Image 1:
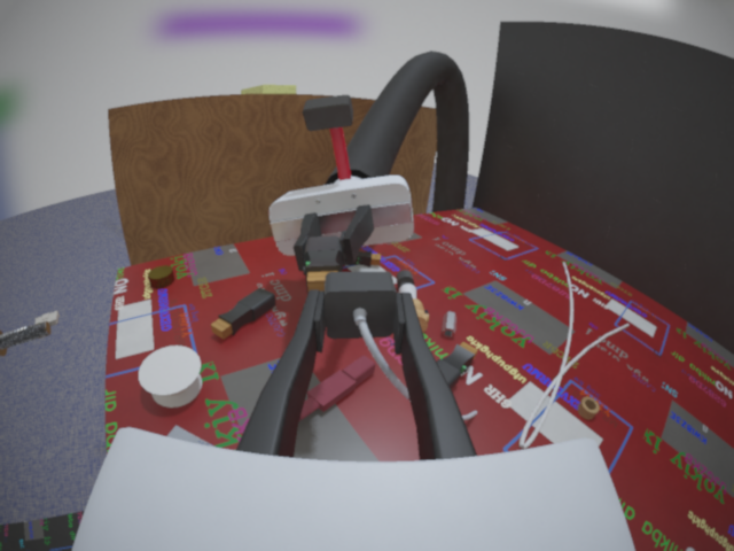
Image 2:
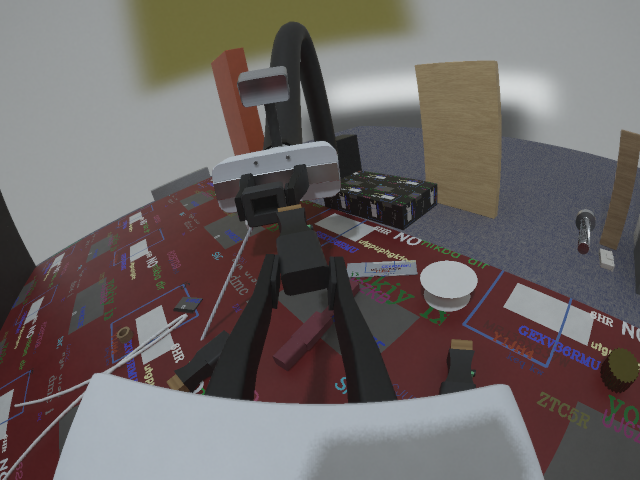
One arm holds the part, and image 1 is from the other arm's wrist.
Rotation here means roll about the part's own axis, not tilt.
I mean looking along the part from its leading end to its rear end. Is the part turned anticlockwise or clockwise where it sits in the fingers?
clockwise
